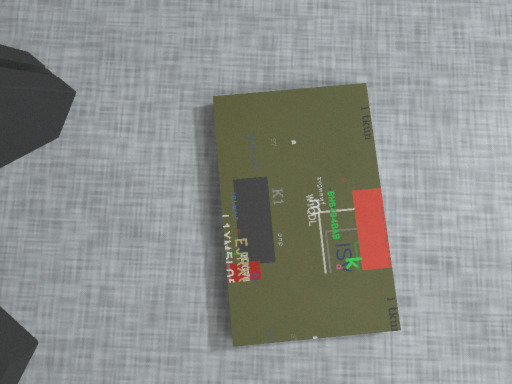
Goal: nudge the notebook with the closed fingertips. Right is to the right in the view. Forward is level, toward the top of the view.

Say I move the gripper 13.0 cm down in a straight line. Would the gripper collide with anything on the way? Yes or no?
No
